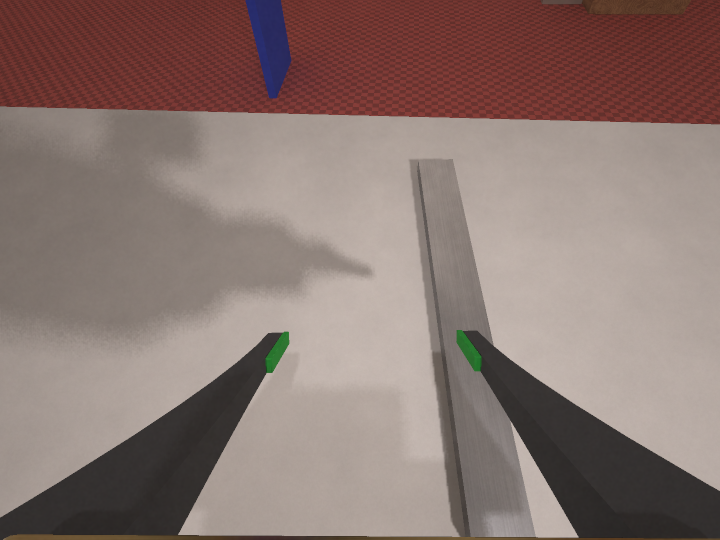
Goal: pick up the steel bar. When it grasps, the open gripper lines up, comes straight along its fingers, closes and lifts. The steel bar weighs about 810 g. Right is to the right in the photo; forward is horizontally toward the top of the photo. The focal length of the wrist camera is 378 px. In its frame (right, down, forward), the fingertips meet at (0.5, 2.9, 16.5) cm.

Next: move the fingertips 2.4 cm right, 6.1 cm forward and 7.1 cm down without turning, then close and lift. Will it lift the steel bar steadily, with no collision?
No

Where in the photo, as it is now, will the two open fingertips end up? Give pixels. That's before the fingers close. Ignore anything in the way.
(352, 300) and (459, 298)

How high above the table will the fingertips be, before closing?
0.7 cm
